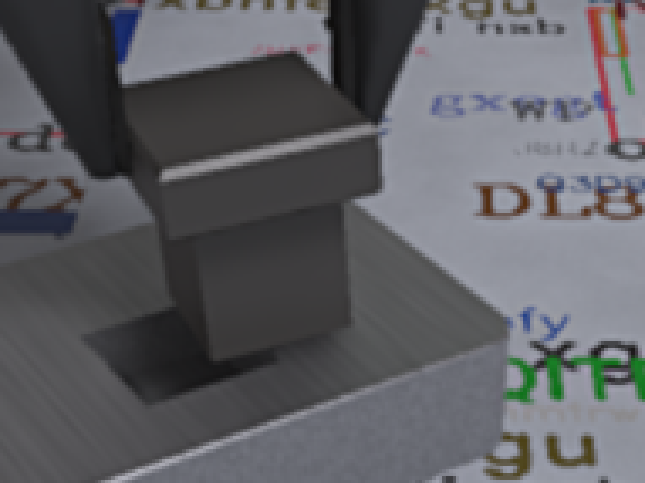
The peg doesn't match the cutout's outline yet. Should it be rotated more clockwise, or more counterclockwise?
It should be rotated more counterclockwise.
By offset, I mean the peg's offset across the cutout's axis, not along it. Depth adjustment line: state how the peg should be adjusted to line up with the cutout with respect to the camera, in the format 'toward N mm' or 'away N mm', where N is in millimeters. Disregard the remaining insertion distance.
toward 7.1 mm
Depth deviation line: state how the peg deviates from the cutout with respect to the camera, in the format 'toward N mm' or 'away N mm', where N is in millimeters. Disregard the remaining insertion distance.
away 7.1 mm
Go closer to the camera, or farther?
Closer.
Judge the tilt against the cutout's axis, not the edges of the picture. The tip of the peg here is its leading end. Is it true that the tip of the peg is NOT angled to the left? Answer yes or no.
yes
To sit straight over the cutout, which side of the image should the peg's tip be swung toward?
Left
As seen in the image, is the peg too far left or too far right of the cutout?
Too far right
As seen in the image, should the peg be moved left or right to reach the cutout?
Left
